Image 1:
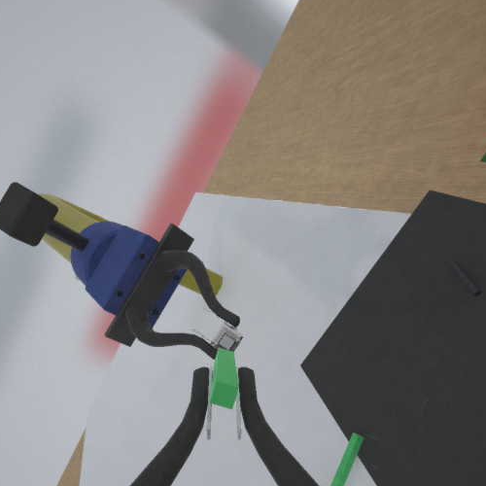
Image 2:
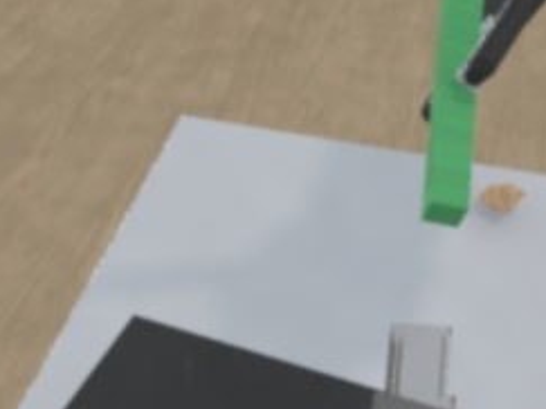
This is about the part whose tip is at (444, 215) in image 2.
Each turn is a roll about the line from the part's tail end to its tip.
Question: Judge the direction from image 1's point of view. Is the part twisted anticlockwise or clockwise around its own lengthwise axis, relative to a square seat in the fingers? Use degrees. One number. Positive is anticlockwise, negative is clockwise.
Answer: -16.8
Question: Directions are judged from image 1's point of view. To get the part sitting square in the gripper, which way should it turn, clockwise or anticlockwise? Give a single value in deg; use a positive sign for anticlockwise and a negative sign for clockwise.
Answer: 16.8
